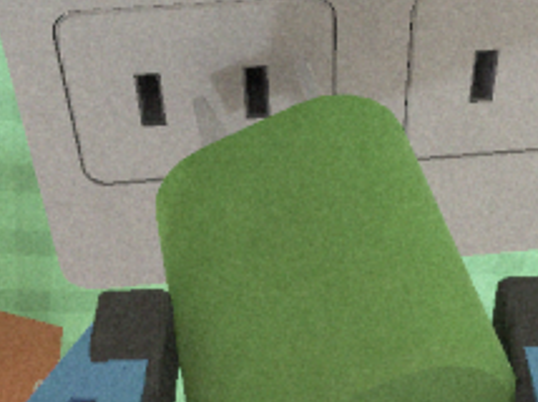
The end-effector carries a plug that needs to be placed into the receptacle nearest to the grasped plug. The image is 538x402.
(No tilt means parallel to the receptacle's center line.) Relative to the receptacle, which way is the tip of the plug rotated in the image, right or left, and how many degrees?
Left, 7 degrees

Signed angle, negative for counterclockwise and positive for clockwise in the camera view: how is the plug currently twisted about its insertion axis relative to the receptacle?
-22°

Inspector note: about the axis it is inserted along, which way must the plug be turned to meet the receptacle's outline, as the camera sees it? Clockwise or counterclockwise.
clockwise

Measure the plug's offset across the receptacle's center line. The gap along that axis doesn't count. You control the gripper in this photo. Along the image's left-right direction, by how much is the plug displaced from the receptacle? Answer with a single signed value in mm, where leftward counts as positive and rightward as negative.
-6 mm

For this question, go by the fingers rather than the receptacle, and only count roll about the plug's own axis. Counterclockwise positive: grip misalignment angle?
+20°

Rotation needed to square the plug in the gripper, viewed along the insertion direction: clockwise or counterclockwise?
Clockwise

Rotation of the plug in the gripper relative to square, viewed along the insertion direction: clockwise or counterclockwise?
Counterclockwise

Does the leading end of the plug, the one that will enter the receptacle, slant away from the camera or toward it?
toward

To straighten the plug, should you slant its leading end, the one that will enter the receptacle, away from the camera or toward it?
away

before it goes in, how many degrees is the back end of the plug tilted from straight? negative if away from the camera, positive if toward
-3°

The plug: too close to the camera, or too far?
Too close

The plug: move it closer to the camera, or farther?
Farther
